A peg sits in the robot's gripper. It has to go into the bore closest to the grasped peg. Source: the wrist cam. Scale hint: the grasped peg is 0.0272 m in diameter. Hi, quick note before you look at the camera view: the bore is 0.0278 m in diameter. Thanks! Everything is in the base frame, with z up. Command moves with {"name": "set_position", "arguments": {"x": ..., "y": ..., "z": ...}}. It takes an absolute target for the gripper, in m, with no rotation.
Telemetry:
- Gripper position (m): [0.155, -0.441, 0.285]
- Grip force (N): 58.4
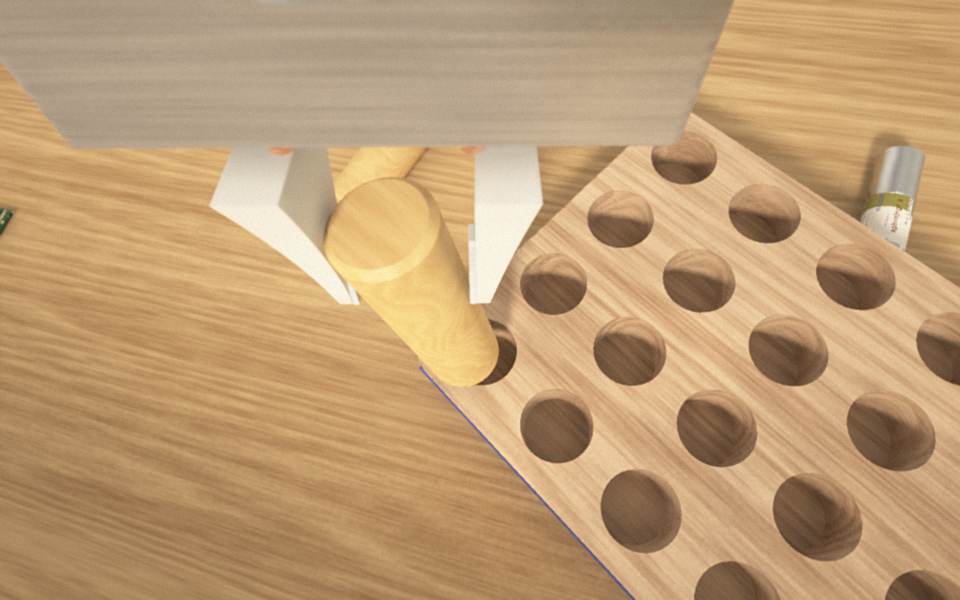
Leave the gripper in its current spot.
{"name": "set_position", "arguments": {"x": 0.155, "y": -0.441, "z": 0.285}}
